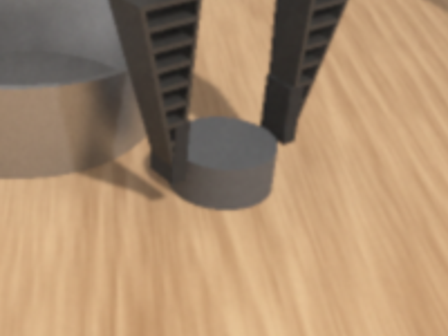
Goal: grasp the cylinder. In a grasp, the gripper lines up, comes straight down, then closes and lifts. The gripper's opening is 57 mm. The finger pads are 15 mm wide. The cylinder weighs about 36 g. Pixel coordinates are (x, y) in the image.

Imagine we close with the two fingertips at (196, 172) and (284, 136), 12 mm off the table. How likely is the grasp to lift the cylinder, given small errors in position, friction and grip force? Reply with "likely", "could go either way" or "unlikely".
unlikely
